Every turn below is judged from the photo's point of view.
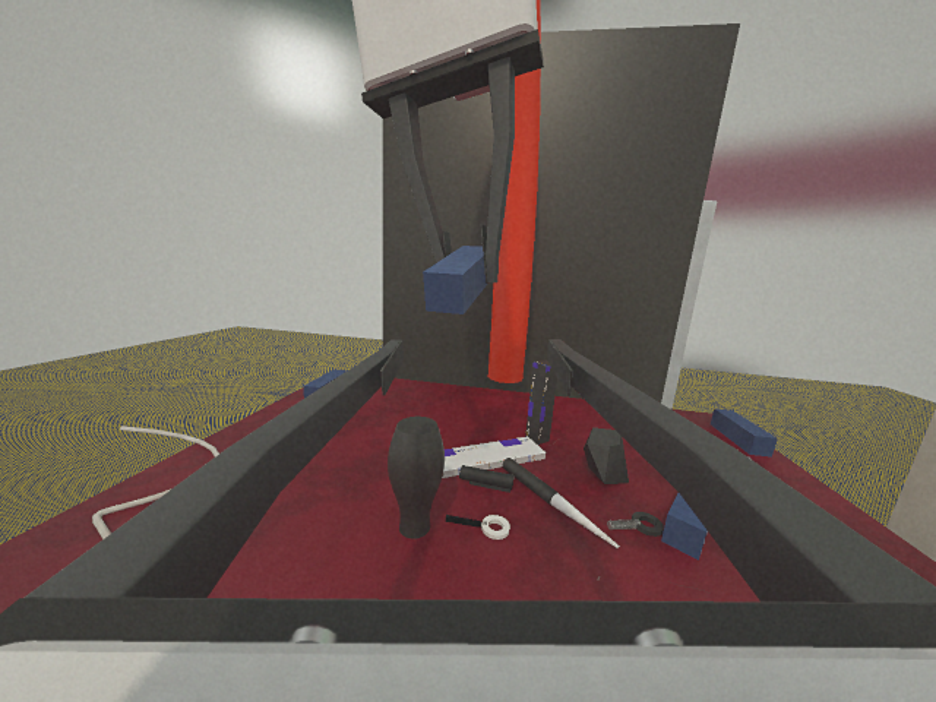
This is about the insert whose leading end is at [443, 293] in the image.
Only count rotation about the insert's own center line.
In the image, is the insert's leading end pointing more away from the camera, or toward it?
Toward

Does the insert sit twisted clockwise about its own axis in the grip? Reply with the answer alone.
Yes
